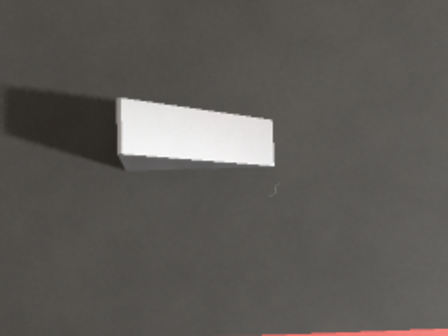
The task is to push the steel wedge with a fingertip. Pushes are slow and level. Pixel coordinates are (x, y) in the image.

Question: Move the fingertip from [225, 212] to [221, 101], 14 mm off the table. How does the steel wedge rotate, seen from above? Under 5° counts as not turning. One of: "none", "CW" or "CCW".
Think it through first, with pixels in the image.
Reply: In the image, it goes mostly up.
The center of mass is at [178, 139].
The push's line passes right of the center of mass.
Pushing up, right of the center of mass, turns it counterclockwise.
Answer: CCW
